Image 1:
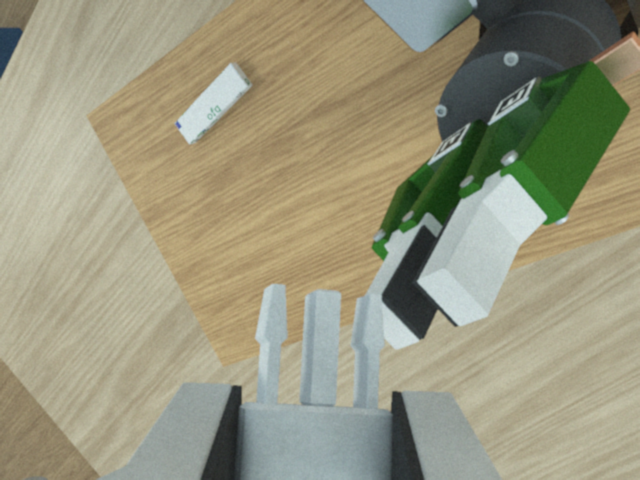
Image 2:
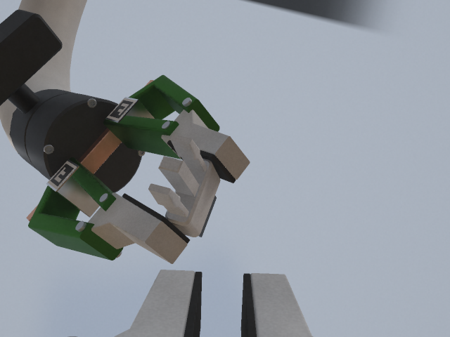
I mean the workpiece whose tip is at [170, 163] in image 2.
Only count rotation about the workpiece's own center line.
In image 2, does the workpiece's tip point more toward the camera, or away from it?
toward
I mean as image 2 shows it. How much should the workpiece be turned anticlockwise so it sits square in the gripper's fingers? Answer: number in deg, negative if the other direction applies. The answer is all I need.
-17
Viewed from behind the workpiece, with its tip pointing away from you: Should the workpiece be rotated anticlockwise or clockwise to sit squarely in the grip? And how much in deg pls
anticlockwise, 17°
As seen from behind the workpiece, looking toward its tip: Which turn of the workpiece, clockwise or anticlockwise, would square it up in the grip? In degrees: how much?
anticlockwise, 17°
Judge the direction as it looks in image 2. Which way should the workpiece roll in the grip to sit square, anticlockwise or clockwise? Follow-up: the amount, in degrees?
clockwise, 17°
